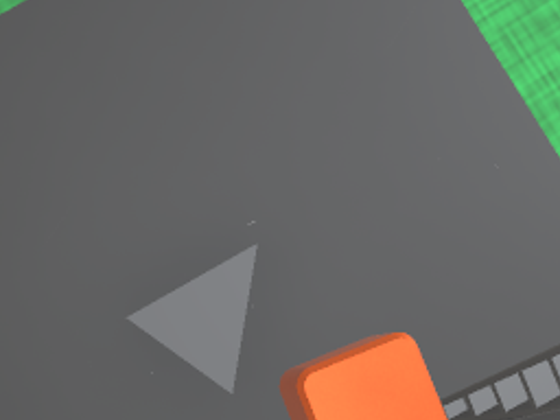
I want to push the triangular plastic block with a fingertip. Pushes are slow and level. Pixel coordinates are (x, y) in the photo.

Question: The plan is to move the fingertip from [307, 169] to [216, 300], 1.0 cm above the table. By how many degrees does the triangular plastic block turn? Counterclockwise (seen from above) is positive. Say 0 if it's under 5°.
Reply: 0
